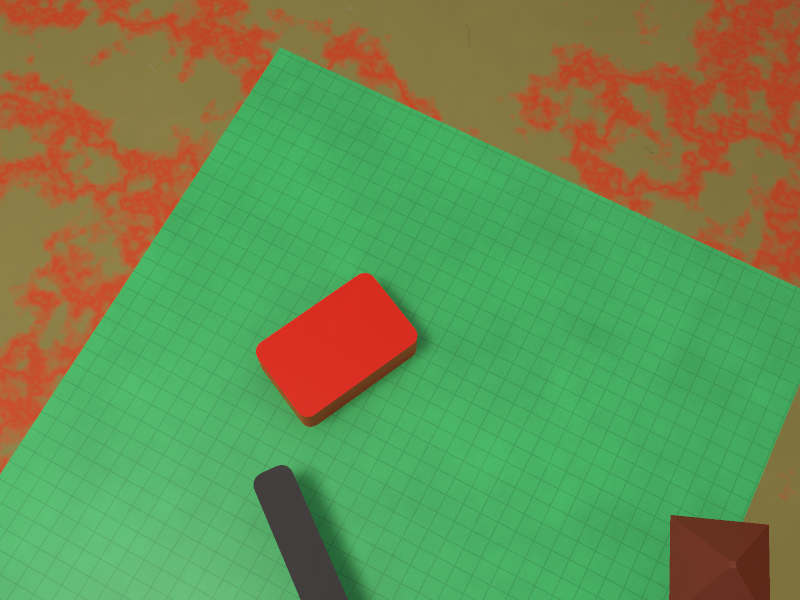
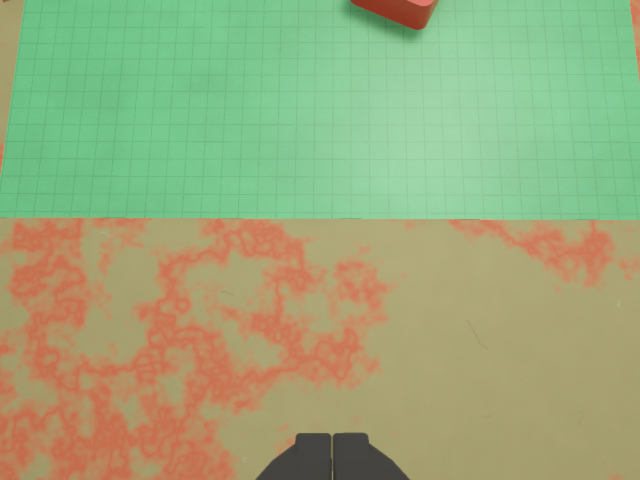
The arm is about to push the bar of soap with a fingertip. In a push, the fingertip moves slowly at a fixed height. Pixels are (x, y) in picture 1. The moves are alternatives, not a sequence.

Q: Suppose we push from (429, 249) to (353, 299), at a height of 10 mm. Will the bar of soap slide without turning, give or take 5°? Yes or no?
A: No

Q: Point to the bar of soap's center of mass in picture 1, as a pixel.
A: (337, 349)

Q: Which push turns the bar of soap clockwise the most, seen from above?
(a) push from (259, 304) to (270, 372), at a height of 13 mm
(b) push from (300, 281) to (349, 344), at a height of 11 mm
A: (b)

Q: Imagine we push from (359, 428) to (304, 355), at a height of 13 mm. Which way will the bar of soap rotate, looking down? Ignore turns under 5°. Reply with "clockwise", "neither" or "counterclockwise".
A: clockwise

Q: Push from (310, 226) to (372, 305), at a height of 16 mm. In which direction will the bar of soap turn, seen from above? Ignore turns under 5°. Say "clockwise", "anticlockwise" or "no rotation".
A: clockwise
